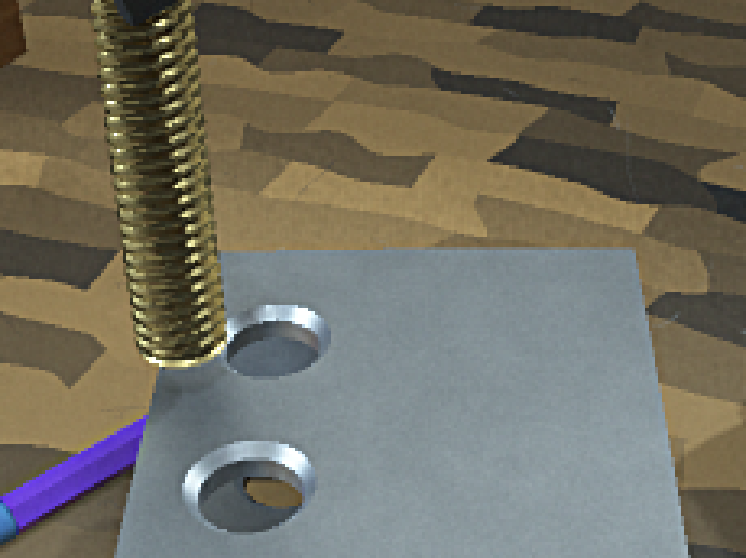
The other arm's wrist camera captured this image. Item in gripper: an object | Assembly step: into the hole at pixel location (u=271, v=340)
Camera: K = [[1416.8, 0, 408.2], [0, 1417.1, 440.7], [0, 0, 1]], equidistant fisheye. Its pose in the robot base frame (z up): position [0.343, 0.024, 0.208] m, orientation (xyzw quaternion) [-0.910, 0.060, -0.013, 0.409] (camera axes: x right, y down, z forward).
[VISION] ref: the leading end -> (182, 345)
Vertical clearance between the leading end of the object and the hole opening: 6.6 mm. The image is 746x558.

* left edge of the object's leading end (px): (140, 350)
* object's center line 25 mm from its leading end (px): (165, 214)
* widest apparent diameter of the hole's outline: 97 px
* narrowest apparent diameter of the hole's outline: 58 px
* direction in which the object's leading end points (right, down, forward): [0.03, 0.81, 0.59]
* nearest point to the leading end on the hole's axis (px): (268, 310)
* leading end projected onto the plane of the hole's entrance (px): (187, 375)

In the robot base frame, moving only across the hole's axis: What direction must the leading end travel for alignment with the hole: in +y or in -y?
+y

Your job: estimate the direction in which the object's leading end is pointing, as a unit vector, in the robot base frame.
[-0.01, -0.10, -1.00]

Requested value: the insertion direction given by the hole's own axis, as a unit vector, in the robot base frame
[0.00, 0.00, -1.00]

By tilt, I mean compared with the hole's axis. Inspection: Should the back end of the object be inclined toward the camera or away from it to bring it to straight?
The back end should be inclined 6° toward the camera.

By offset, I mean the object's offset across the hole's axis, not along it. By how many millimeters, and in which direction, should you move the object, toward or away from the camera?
6.7 mm away from the camera

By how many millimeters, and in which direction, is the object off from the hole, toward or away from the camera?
6.7 mm toward the camera

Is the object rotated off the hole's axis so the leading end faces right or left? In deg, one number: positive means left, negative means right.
+1
